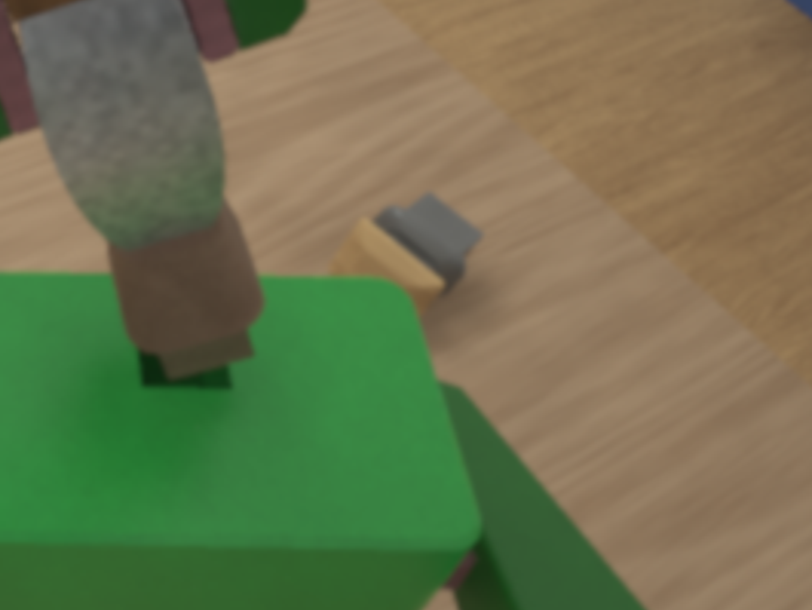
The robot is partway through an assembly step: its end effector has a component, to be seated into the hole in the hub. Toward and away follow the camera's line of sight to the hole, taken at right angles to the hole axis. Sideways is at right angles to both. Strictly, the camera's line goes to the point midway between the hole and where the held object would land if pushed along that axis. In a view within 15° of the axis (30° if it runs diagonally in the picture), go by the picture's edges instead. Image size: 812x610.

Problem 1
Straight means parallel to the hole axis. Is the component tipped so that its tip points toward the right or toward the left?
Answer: Its tip points toward the right.
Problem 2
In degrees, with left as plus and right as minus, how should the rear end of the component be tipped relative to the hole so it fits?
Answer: -19.5°
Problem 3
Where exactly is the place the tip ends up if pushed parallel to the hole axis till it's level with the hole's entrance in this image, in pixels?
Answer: x=197, y=352
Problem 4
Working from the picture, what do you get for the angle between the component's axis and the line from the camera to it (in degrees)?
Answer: 35.8
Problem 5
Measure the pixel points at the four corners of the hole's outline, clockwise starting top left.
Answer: x=132, y=315, x=219, y=316, x=233, y=389, x=141, y=387
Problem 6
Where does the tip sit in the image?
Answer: x=202, y=335
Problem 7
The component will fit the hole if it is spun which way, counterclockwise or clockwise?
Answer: clockwise
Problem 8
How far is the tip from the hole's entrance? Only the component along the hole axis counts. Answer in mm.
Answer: 2.5 mm
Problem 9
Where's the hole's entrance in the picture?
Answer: x=181, y=351
